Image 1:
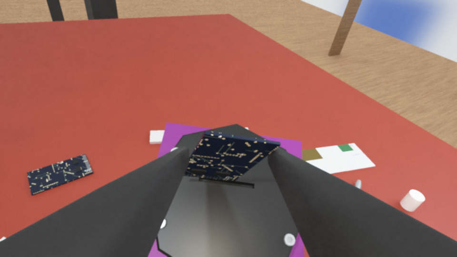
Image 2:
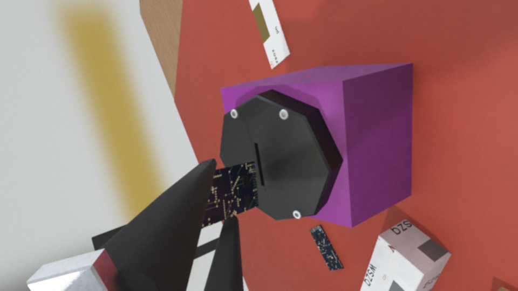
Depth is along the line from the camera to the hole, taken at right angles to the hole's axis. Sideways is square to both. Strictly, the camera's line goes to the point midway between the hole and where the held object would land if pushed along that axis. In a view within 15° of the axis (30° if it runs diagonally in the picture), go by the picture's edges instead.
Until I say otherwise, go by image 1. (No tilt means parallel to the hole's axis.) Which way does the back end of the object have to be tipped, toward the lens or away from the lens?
Toward the lens
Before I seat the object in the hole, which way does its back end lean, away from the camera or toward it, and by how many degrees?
Away from the camera, by 2 degrees.
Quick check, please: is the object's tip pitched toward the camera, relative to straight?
Yes
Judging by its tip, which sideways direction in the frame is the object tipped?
Left
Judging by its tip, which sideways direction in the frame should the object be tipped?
Right
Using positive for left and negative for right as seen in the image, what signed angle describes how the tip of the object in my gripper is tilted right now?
14°
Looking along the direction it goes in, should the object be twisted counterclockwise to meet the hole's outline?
No.
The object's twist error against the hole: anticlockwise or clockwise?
The twist error is anticlockwise.
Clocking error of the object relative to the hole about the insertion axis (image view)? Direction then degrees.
CCW 6 deg
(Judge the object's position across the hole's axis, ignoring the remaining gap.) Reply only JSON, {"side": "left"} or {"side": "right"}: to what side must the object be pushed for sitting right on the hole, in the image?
{"side": "right"}
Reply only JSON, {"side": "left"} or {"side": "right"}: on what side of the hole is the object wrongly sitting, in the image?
{"side": "left"}
